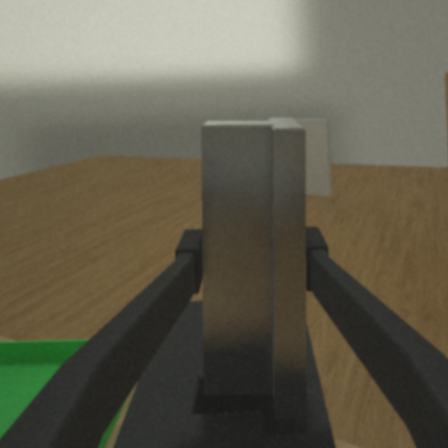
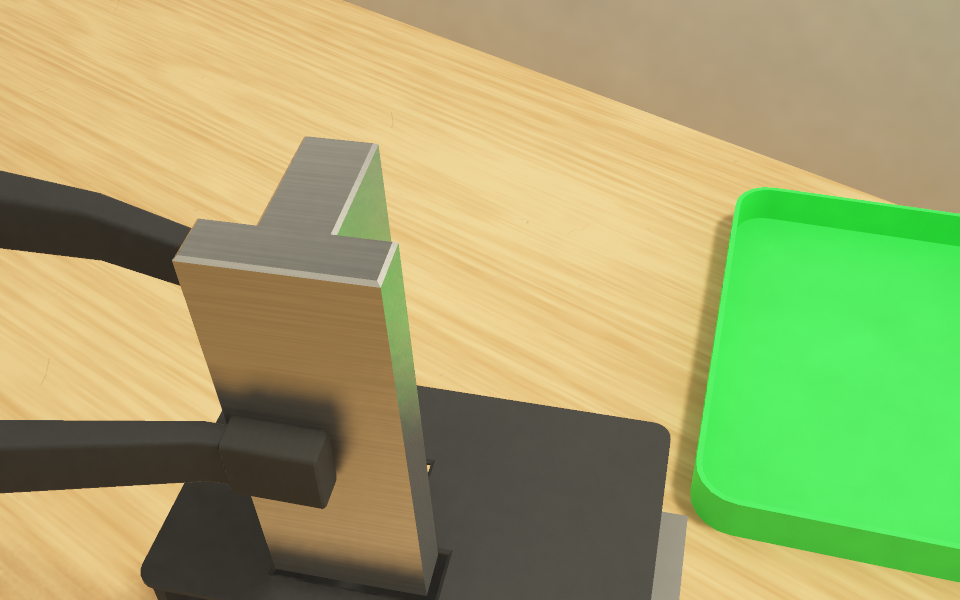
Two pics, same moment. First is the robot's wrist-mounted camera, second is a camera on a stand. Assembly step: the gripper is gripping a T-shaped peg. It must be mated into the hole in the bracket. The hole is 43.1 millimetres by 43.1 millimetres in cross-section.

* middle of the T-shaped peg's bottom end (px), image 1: [252, 381]
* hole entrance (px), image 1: [247, 391]
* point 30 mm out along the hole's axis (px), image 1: [243, 321]
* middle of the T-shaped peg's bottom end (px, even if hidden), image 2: [372, 517]
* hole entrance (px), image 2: [376, 518]
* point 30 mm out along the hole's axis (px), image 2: [366, 448]
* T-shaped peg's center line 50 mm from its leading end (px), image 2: [348, 398]
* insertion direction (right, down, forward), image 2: [0.02, 0.73, 0.69]
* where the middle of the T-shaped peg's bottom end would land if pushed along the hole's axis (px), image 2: [374, 526]
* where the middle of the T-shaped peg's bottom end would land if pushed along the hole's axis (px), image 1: [253, 391]
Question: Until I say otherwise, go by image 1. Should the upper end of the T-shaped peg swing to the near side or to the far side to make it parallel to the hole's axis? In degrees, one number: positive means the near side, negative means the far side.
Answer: -1
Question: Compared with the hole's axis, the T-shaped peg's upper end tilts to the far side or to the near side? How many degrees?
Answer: near side, 1°
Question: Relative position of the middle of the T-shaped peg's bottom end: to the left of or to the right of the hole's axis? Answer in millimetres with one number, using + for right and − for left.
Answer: 2.6
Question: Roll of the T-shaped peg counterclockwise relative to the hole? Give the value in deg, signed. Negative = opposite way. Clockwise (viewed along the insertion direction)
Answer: 0
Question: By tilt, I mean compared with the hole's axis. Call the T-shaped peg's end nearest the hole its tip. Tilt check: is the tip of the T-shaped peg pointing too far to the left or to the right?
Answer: left
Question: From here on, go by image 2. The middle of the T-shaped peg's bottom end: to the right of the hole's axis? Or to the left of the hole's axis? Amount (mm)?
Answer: left, 0.9 mm
